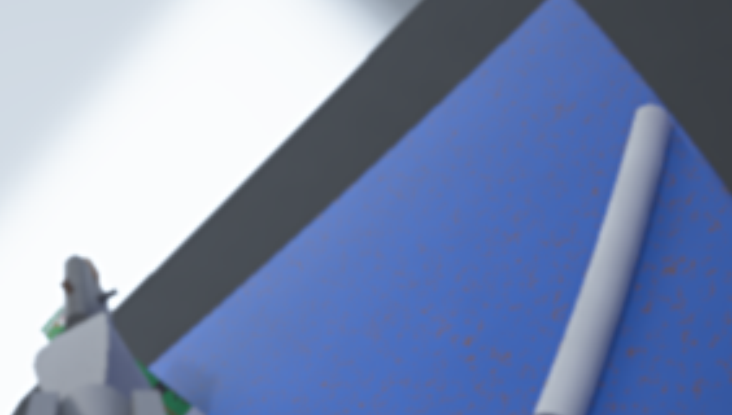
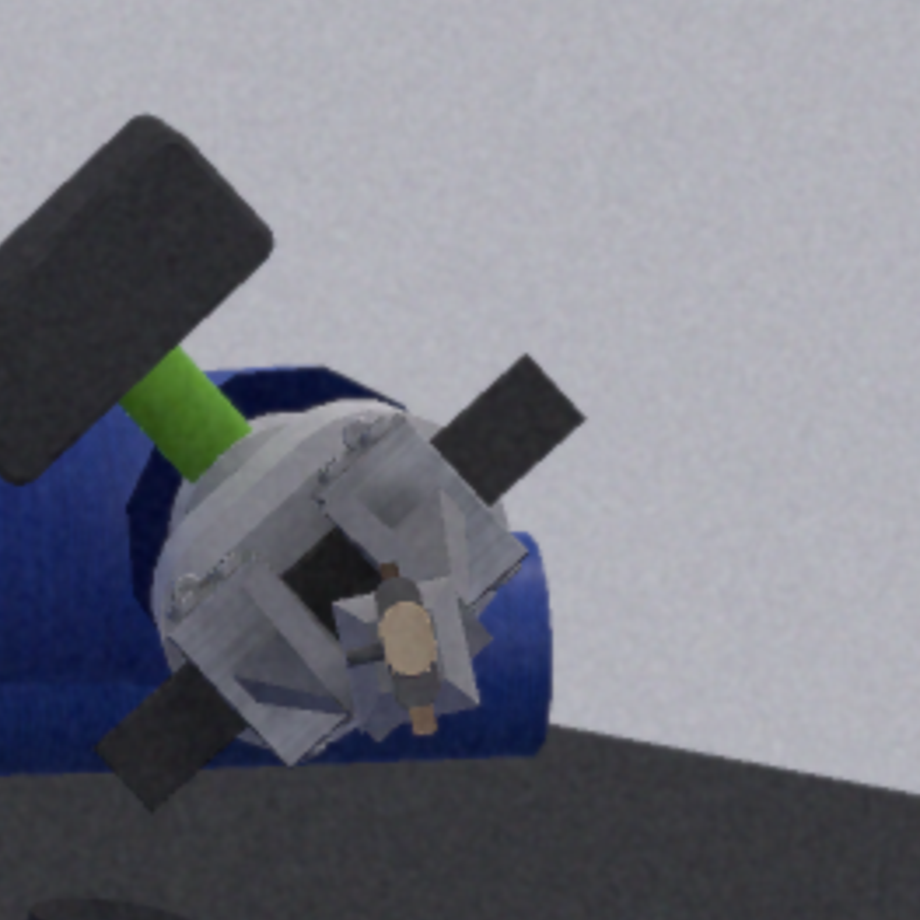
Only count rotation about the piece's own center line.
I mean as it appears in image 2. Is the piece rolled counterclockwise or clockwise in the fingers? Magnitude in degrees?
30° clockwise
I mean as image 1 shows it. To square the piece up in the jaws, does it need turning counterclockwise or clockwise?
Clockwise
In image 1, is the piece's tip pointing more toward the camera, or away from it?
Away
